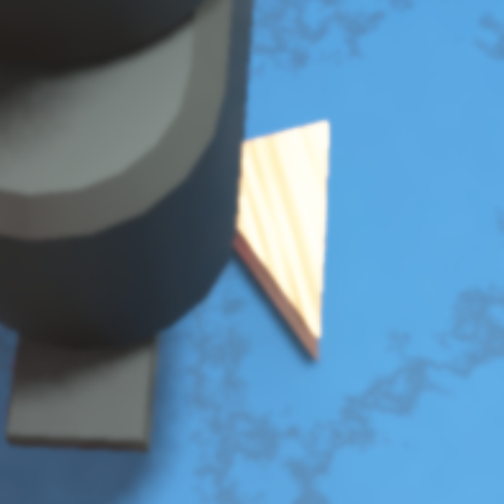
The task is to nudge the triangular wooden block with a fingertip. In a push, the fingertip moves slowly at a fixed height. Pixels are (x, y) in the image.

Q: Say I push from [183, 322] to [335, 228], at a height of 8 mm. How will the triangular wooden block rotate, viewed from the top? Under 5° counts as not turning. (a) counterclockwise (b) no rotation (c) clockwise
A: a
